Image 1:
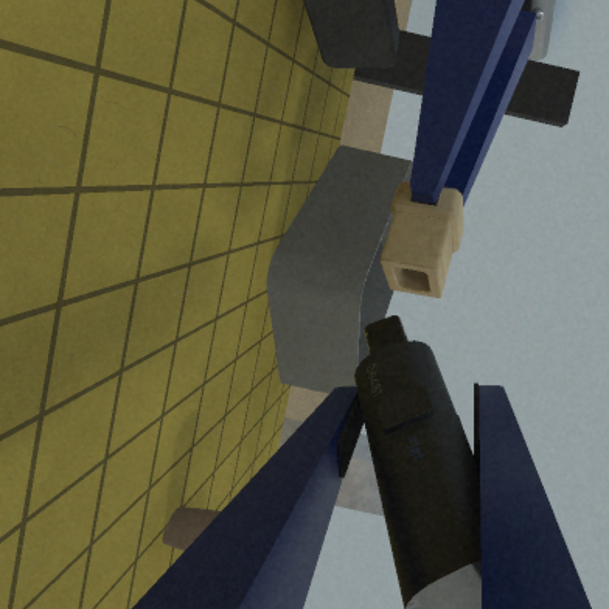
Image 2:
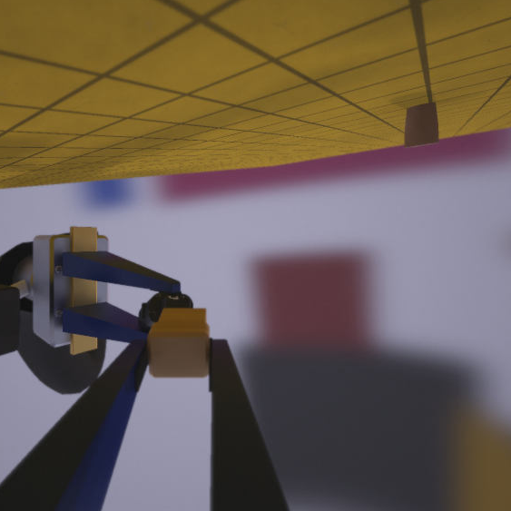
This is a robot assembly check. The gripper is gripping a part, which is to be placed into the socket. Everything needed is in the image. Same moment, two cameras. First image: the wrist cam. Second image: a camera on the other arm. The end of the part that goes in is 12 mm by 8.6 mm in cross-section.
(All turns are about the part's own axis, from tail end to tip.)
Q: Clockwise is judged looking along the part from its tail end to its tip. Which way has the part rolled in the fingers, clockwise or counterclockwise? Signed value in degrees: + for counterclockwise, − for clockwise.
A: 8
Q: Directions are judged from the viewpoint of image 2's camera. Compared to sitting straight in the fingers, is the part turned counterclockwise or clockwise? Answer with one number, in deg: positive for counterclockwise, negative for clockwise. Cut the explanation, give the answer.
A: -8
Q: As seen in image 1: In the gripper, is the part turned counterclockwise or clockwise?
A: Counterclockwise
